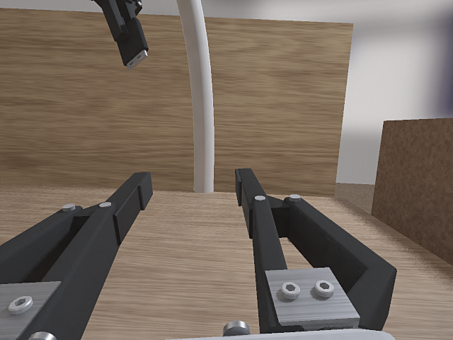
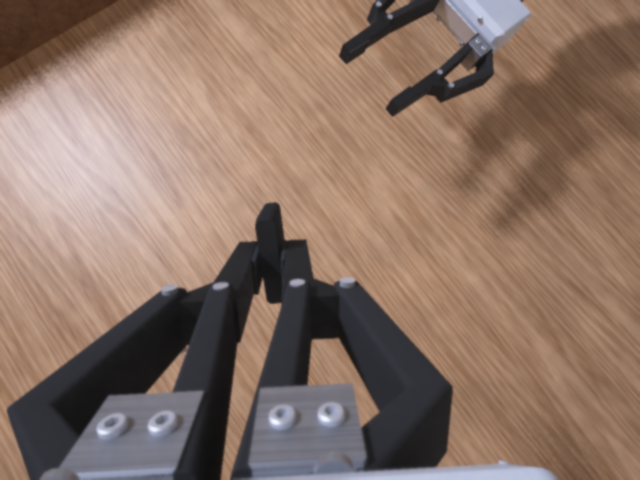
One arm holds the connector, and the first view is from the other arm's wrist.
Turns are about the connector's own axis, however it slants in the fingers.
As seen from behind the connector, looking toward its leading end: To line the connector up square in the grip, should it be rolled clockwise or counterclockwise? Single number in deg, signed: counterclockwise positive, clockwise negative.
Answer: -5

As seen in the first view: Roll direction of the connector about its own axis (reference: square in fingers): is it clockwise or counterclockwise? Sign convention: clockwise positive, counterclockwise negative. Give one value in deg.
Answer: 5
